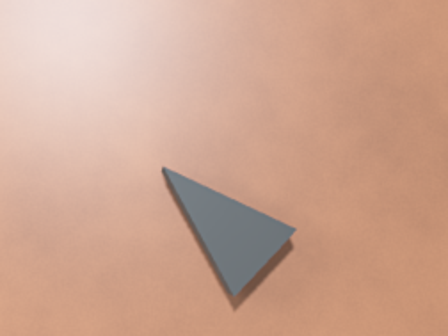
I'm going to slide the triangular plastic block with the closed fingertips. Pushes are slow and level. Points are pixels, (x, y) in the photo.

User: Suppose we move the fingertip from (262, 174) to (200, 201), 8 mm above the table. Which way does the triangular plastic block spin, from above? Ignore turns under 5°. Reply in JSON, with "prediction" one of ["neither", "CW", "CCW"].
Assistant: {"prediction": "CCW"}

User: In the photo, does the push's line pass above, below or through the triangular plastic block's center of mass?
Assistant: Above it

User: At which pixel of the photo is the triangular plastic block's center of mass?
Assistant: (228, 231)

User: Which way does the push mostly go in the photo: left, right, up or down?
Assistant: left
